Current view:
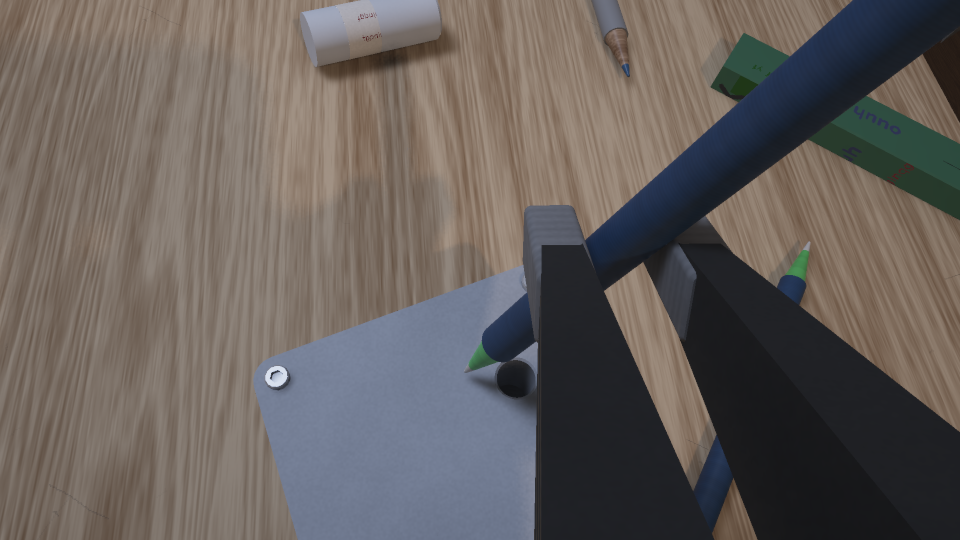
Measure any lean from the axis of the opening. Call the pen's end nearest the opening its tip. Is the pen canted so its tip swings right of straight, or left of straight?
Left
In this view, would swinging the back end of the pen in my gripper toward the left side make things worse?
No
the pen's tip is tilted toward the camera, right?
yes
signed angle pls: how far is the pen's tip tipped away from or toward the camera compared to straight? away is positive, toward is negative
-5.7°
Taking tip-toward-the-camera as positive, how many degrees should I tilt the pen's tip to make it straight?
-5.7 degrees
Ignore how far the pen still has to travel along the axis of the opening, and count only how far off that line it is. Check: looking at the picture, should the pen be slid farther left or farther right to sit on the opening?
Farther right
